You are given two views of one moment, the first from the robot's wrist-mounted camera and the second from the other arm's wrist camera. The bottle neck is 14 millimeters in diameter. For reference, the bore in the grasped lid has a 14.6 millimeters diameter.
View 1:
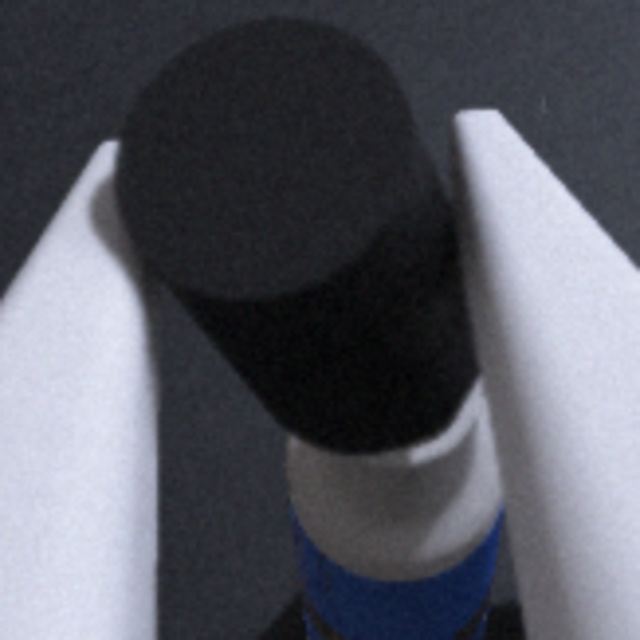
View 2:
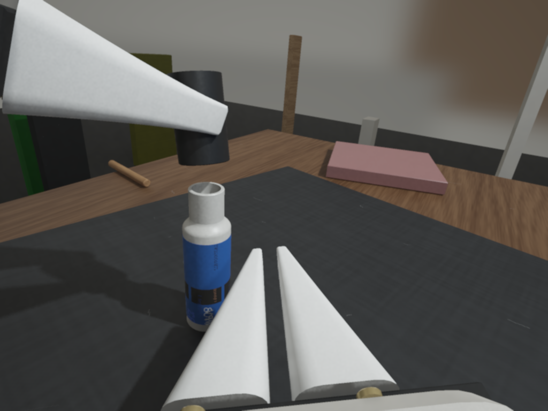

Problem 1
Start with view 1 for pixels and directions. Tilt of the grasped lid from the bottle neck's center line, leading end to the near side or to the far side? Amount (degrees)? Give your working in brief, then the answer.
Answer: Leading end at [367, 331]
30 mm back along its center line: [267, 163]
If it were straight, that would be at [362, 133]
The difference has a component of 24.0 px to the near side
At about 13.8 px/mm, that's 24.0 / 13.8 = 1.7 mm
Its back end leans asin(1.7 / 30) = 3° that way, so its leading end points to the far side
Answer: 3 degrees to the far side

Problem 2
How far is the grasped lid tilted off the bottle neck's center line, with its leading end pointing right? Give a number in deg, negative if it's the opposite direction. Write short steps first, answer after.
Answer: Leading end at [367, 331]
30 mm back along its center line: [267, 163]
If it were straight, that would be at [362, 133]
The difference has a component of 95.0 px left
At about 15.77 px/mm, that's 95.0 / 15.77 = 6.0 mm
Its back end leans asin(6.0 / 30) = 12° that way, so its leading end points right
Answer: 12
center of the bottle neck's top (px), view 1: [396, 382]
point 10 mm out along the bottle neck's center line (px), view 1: [397, 330]
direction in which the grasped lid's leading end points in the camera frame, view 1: [0.22, 0.54, 0.81]
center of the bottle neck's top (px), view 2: [206, 188]
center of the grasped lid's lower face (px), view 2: [204, 161]
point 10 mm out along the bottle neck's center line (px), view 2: [206, 163]
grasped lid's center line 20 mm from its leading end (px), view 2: [198, 107]
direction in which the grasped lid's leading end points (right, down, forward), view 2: [0.05, 0.96, 0.27]
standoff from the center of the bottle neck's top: 10.0 mm
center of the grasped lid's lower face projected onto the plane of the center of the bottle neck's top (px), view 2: [205, 186]
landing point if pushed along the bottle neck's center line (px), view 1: [369, 383]
